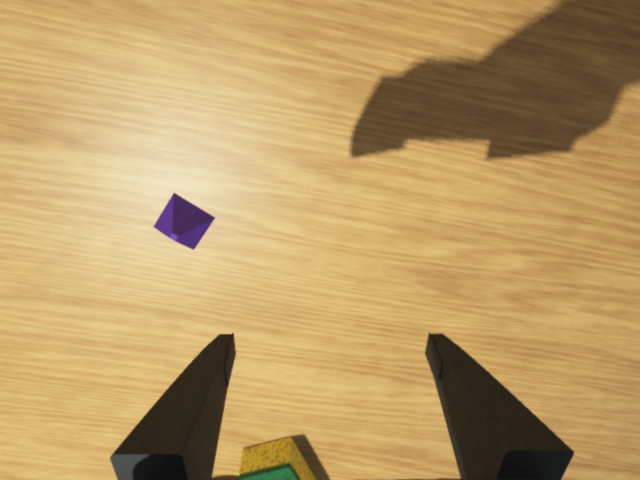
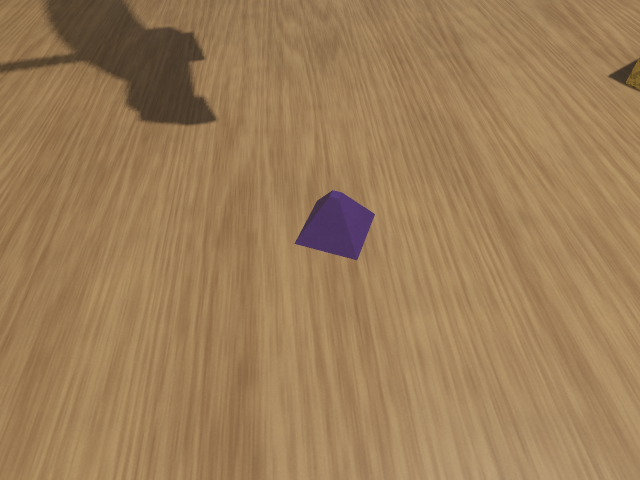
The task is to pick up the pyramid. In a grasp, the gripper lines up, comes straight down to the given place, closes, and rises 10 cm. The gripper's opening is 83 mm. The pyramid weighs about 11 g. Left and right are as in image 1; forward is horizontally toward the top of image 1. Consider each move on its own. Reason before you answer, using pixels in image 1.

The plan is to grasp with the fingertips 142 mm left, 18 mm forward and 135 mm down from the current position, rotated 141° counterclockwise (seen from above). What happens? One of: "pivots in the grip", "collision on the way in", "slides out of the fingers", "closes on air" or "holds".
Open fingertips: [68, 160] and [175, 229]
Their height above the table: 14 mm
Way in: a finger hits the pyramid at [173, 233].
Answer: collision on the way in

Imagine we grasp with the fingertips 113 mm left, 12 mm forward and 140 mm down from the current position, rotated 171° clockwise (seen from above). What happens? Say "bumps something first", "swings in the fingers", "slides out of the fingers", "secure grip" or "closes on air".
Open fingertips: [114, 208] and [224, 193]
Their height above the table: 9 mm
Way in: clear.
The fingers overlap it by 1 mm from their tips.
They meet a corner or a slope.
That's too steep for friction to hold.
Answer: slides out of the fingers

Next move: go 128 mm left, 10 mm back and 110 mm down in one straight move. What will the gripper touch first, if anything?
Path of the gripper's tip: [331, 343] to [137, 246]
Height above the table: 149 mm to 39 mm
Nothing is in the way.
Answer: Nothing

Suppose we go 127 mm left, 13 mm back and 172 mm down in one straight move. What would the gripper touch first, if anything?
Path of the gripper's tip: [331, 343] to [170, 215]
Height above the table: 149 mm to -23 mm
After 185 mm, a finger hits the table at [235, 218].
Answer: The table
